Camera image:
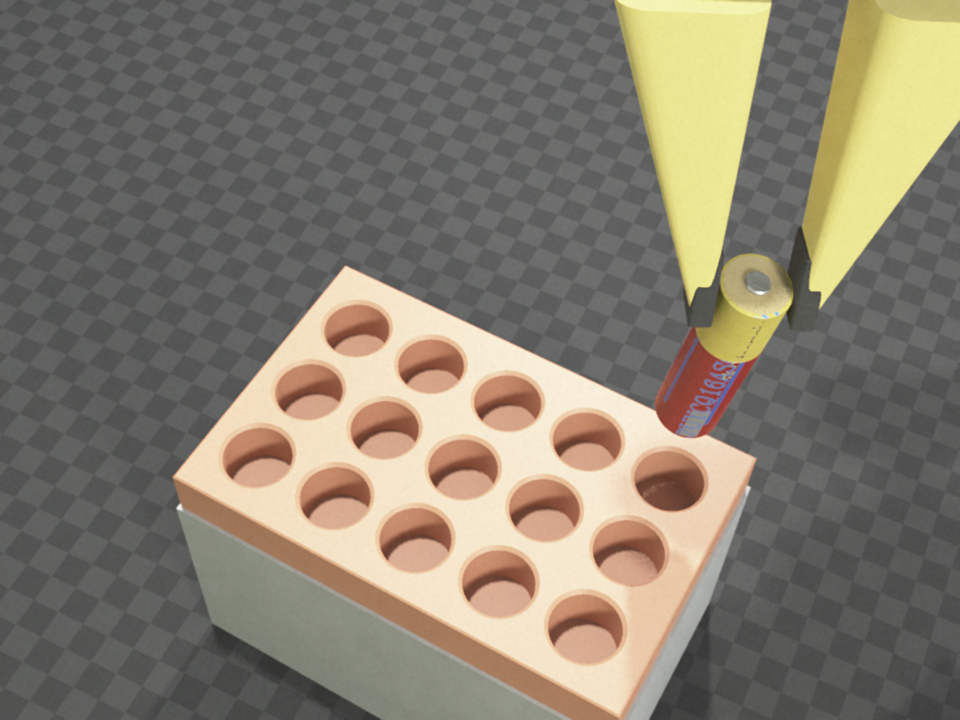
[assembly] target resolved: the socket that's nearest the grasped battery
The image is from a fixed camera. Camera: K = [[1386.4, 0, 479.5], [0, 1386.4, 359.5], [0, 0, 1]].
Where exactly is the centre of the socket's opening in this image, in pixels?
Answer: (669, 478)
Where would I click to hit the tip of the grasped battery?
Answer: (686, 409)
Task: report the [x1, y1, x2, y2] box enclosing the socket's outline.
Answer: [634, 449, 704, 509]
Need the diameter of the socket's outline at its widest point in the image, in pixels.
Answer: 71
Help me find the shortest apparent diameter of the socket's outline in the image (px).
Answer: 59
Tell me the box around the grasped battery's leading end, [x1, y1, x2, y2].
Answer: [654, 380, 718, 439]
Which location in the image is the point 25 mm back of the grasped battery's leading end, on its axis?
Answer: (711, 366)
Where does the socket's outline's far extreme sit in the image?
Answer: (677, 450)
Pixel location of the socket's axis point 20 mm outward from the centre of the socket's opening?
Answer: (679, 443)
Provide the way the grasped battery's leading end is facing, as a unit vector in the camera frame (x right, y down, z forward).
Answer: [-0.13, 0.49, 0.86]
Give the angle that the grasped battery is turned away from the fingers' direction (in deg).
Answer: 20
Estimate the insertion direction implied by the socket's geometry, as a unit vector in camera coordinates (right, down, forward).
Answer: [-0.02, 0.58, 0.81]
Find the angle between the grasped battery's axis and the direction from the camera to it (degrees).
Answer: 32
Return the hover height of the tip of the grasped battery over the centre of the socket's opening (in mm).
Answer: 36.0
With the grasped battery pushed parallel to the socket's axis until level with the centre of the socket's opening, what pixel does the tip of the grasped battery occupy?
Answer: (669, 476)
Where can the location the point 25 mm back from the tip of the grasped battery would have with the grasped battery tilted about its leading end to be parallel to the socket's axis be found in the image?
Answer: (700, 357)
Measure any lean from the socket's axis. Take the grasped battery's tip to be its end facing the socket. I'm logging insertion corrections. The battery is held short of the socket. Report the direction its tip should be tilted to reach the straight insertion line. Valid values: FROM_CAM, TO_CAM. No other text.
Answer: TO_CAM
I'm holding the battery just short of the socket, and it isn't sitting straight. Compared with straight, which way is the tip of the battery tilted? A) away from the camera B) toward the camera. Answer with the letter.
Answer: A
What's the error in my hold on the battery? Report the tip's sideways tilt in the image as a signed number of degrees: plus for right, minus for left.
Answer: -8°
